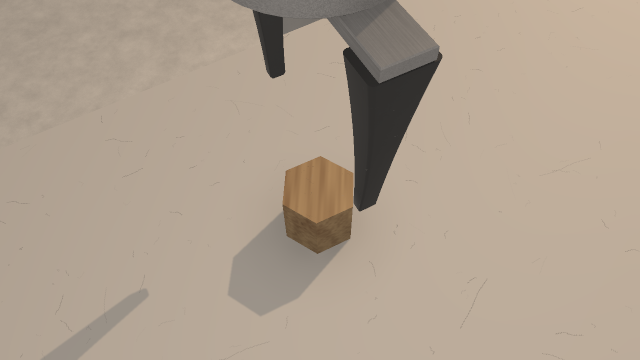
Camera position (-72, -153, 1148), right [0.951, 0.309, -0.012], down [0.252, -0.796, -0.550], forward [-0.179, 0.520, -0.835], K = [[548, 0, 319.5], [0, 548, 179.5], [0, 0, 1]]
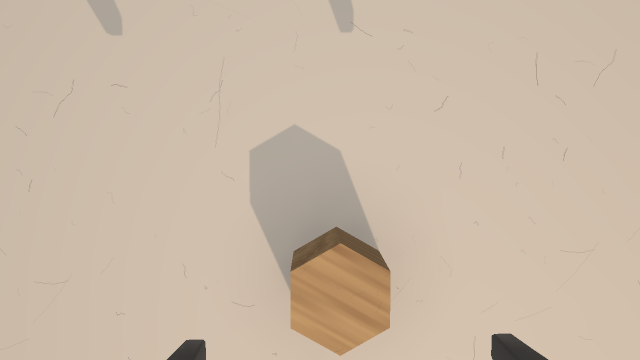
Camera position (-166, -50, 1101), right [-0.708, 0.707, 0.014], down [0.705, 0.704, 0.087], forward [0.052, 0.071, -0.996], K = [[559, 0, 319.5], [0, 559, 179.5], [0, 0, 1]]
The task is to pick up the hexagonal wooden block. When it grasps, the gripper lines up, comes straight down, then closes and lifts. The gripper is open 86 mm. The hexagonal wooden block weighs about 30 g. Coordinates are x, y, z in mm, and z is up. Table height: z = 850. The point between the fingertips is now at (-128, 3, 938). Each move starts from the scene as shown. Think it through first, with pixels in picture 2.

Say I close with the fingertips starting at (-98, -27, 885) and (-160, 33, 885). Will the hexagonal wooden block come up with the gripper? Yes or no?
Open fingertips: (233, 295) and (451, 291)
Their height above the table: 35 mm
Way in: clear.
The fingers overlap it by 3 mm from their tips.
Width at the pads: 38 mm
Once gripped, the pads press on it head-on.
Weight: about 30 g
Center of mass: (338, 286), 2 mm horizontally from the middle of where it's gripped
The pads can hold that.
Answer: Yes

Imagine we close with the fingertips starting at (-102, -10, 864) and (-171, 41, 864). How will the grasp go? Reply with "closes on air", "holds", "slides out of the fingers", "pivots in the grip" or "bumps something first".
Open fingertips: (274, 302) and (470, 273)
Their height above the table: 14 mm
Way in: clear.
The fingers overlap it by 24 mm from their tips.
Width at the pads: 38 mm
Once gripped, the pads press on it head-on.
Weight: about 30 g
Center of mass: (338, 286), 5 mm horizontally from the middle of where it's gripped
The pads can hold that.
Answer: holds

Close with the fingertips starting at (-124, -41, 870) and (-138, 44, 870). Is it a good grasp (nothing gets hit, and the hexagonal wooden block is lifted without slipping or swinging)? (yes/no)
Open fingertips: (257, 219) and (422, 335)
Their height above the table: 20 mm
Way in: clear.
The fingers overlap it by 18 mm from their tips.
Width at the pads: 43 mm
Once gripped, the pads press on it about 10° from head-on.
Weight: about 30 g
Center of mass: (338, 286), 4 mm horizontally from the middle of where it's gripped
The pads can hold that.
Answer: yes
